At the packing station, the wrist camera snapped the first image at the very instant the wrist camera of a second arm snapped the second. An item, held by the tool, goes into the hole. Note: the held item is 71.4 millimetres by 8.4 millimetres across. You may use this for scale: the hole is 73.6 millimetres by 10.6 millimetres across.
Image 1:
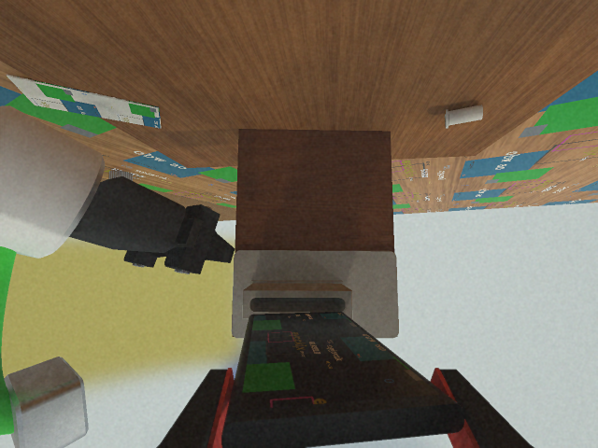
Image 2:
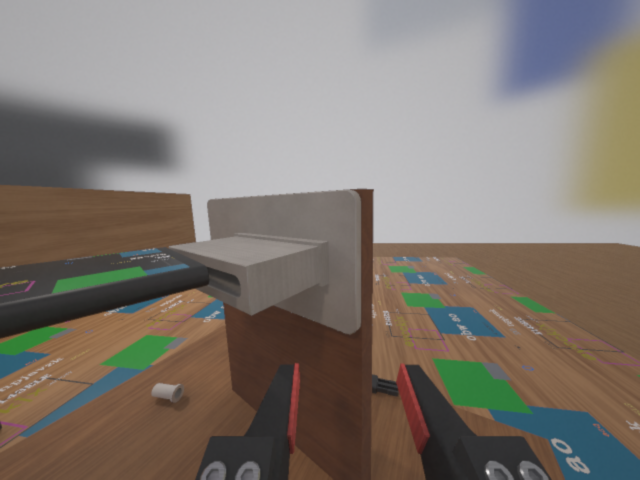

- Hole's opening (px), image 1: [297, 304]
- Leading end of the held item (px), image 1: [297, 318]
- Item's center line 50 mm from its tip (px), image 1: [309, 342]
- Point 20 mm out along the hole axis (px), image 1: [298, 310]
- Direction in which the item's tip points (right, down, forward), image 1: [-0.13, 0.10, 0.99]
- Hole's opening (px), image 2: [201, 274]
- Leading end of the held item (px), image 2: [182, 262]
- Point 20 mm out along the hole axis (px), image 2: [156, 285]
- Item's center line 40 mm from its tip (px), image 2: [59, 283]
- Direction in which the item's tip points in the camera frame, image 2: [0.70, -0.13, 0.71]
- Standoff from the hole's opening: 8.2 mm
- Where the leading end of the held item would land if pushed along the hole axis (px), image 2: [199, 258]
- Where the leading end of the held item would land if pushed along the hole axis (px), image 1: [297, 315]

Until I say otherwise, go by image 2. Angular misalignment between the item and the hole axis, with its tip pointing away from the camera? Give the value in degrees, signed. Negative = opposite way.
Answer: -6

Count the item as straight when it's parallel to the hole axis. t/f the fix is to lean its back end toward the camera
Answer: true

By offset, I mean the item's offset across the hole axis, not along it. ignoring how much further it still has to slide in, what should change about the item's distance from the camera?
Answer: make it farther

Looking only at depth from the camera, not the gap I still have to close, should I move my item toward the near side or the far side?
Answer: Toward the far side.

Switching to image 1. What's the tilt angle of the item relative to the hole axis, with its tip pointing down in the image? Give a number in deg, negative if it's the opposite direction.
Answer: -1
